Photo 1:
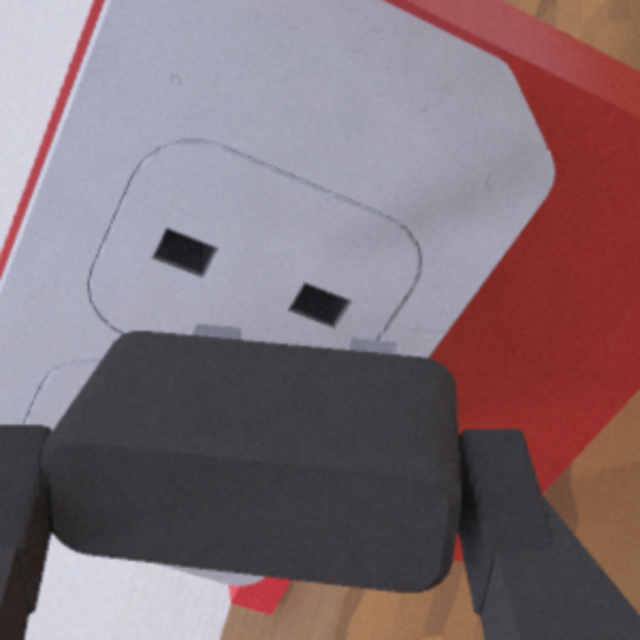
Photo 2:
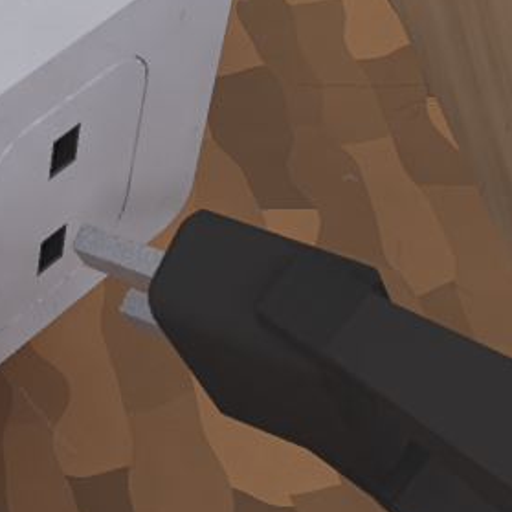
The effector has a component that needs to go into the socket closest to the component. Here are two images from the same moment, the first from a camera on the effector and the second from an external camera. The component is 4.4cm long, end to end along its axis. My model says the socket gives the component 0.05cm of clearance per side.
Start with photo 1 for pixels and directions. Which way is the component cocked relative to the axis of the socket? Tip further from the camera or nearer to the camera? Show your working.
Tip at (295, 344)
30 mm back along its center line: (263, 449)
If it were straight, that would be at (303, 498)
The difference has a component of 42.5 px nearer to the camera
At about 6.0 px/mm, that's 42.5 / 6.0 = 7.1 mm
Its rear end leans asin(7.1 / 30) = 14° that way, so its tip points further from the camera
Answer: Further
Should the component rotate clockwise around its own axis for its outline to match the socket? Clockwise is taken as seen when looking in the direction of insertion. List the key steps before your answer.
Across its tip, its midline runs from (197, 335) to (395, 353)
Matched to the socket, that would run from (206, 298) to (382, 389)
So it's rolled about 24° anticlockwise
Answer: Yes
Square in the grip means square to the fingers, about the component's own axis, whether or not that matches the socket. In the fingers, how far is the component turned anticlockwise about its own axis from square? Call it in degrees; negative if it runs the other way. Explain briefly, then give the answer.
Across its tip, its midline runs from (197, 335) to (395, 353)
Square in the fingers, that would run from (197, 336) to (395, 352)
So it's rolled about 1° clockwise
Answer: -1
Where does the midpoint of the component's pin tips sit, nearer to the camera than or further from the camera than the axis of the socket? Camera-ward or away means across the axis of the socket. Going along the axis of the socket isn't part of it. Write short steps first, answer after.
Photo 1: tip at (295, 344), socket at (253, 280)
Photo 2: tip at (106, 276), socket at (58, 202)
Let g be the gap along the axis, d the offset away from photo 1's camera, and s the offset to the right in photo 1
s ≈ 5.8 mm
In photo 1 it looks 9.1 mm out along the axis: 0.56 g + 0.83 d - 0.03 s = 9.1
In photo 2 it looks 12.1 mm out along the axis: 0.92 g - 0.06 d + 0.39 s = 12.1
Solving: g = 10.9 mm, d = 3.8 mm
Answer: Further
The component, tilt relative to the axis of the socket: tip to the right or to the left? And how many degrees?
9 degrees right
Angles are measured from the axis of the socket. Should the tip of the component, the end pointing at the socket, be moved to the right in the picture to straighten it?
No
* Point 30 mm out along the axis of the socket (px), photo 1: (253, 415)
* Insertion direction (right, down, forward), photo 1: [-0.02, -0.64, 0.77]
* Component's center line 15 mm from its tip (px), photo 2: (195, 309)
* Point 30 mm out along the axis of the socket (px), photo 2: (217, 320)
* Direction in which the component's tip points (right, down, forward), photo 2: [-0.79, -0.28, 0.55]
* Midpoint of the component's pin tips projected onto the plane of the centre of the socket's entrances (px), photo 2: (51, 234)
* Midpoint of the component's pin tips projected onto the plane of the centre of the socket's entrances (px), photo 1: (293, 299)
